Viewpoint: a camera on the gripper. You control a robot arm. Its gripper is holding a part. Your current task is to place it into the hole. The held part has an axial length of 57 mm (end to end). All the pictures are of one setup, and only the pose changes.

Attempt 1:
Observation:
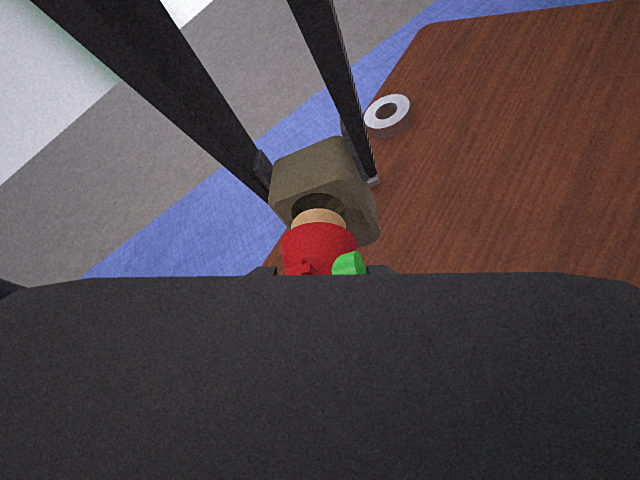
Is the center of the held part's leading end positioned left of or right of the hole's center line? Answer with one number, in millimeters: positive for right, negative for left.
0
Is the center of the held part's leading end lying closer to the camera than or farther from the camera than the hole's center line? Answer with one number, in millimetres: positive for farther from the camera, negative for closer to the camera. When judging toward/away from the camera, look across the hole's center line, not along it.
0
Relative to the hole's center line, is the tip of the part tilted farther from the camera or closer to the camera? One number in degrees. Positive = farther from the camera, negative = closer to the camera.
0
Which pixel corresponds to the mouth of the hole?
(318, 213)
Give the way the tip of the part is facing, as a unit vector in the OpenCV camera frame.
[-0.01, -0.78, 0.63]

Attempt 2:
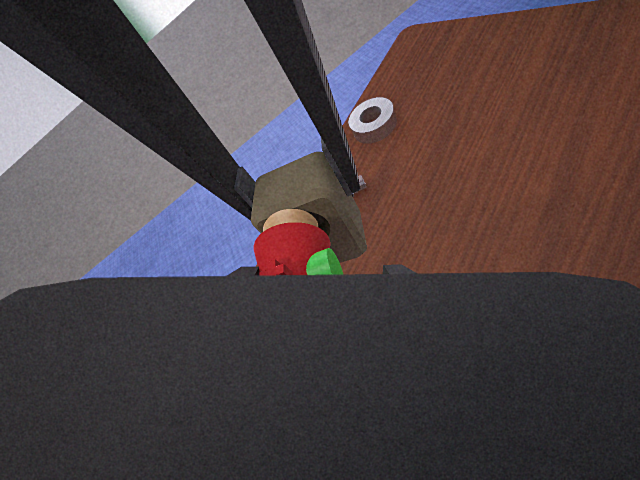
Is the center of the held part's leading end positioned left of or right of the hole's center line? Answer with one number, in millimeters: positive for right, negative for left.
-4
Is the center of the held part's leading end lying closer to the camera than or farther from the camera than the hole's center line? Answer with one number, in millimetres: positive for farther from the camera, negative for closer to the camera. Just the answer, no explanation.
-3
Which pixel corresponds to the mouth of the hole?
(302, 230)
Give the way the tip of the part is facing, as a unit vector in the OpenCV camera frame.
[-0.12, -0.77, 0.62]

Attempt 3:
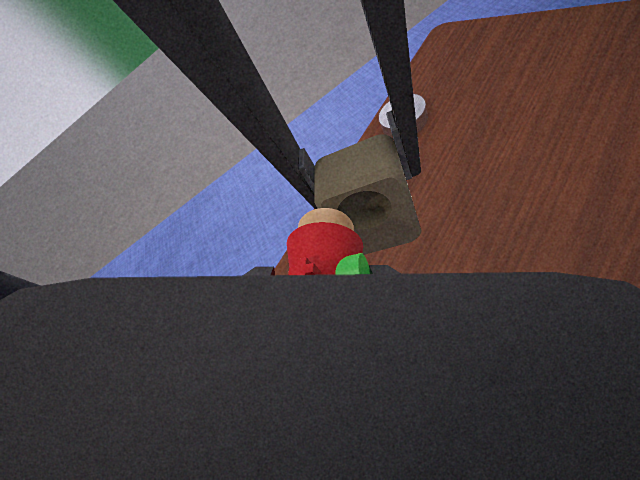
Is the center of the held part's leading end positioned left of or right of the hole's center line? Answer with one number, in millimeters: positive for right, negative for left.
-13
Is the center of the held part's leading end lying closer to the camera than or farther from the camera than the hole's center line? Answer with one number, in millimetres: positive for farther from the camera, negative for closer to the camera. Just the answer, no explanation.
-2
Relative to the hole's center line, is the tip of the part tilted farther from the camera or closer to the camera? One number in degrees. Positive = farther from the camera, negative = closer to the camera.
-1
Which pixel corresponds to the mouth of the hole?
(364, 211)
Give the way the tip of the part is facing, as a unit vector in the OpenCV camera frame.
[0.06, -0.79, 0.61]

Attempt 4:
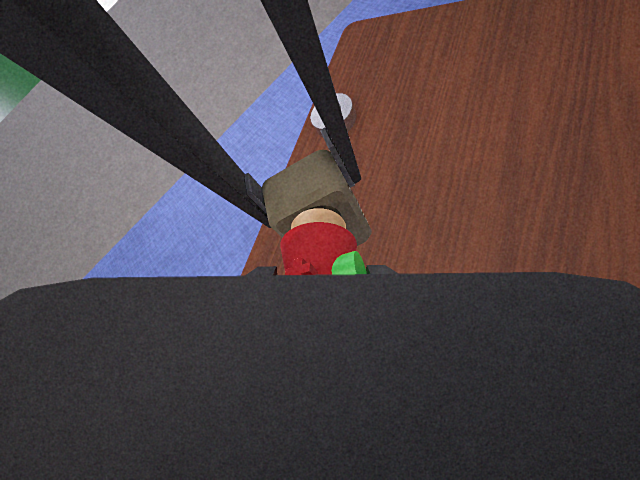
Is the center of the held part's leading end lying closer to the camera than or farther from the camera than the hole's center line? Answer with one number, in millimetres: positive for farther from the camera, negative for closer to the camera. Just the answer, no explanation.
-8
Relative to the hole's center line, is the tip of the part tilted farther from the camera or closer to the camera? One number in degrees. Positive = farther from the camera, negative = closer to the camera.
3
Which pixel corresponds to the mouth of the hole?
(317, 224)
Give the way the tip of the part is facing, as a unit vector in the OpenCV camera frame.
[-0.01, -0.78, 0.63]

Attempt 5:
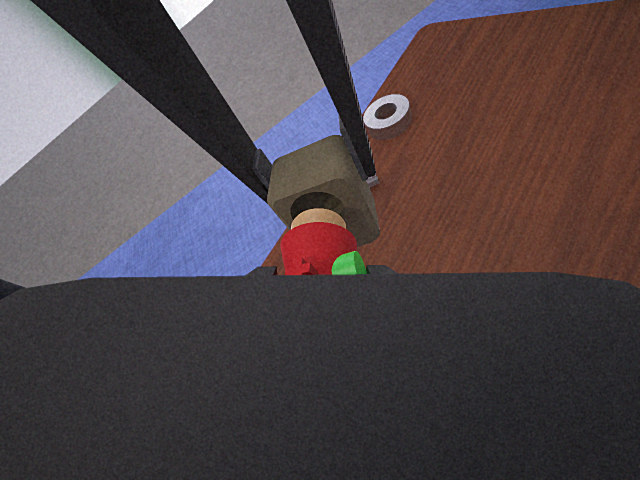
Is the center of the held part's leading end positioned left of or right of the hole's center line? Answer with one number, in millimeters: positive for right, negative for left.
0
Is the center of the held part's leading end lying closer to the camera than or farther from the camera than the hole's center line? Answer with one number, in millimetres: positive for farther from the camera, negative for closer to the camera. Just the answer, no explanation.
0
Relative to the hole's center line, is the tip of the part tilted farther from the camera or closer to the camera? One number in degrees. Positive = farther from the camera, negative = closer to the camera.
0
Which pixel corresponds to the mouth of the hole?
(317, 212)
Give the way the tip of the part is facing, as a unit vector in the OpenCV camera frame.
[-0.01, -0.78, 0.63]

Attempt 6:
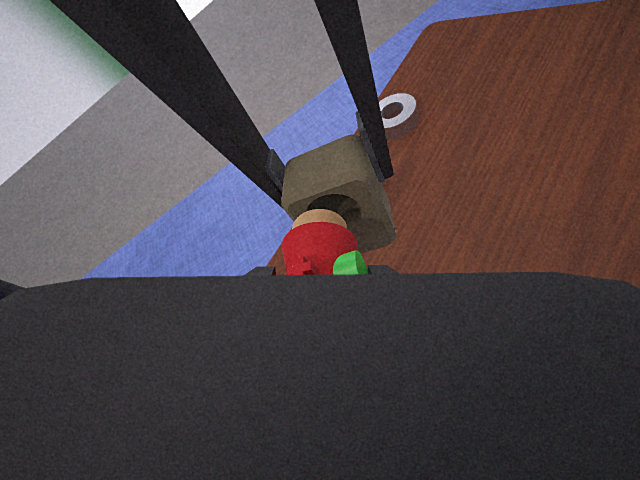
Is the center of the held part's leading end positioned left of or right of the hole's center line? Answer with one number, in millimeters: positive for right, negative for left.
-5
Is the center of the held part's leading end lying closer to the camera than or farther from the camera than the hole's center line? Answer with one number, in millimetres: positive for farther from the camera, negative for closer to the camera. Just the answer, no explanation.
3
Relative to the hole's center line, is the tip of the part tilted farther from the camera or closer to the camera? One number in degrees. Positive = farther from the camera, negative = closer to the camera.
2
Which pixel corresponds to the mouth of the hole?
(333, 215)
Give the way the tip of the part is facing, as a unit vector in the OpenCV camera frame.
[-0.01, -0.76, 0.65]

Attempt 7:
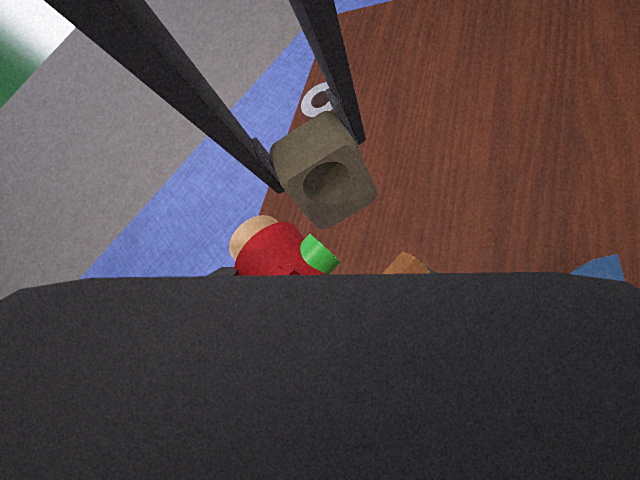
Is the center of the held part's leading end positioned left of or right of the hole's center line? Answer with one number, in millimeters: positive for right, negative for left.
-31
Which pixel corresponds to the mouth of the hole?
(326, 183)
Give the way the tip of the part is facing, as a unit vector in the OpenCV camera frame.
[-0.65, -0.58, 0.48]

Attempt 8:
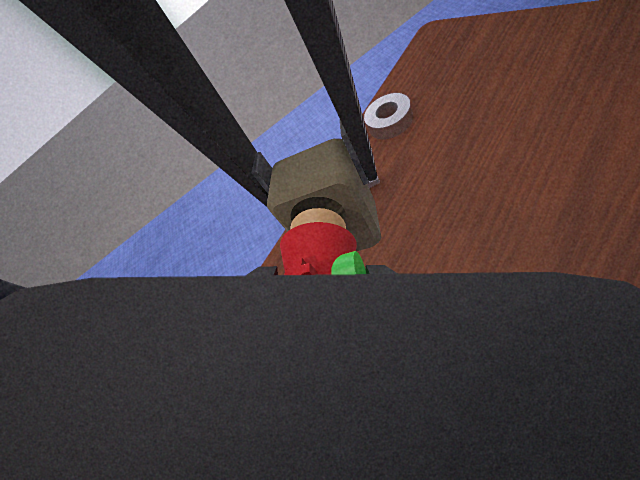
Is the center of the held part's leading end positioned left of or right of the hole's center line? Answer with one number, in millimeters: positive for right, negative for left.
0
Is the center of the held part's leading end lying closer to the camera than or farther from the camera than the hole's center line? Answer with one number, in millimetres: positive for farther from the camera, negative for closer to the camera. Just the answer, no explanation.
0
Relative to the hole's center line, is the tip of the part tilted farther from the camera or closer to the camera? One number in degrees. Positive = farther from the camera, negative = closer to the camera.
0
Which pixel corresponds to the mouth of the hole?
(318, 217)
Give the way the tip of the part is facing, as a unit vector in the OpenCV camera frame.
[-0.01, -0.78, 0.62]
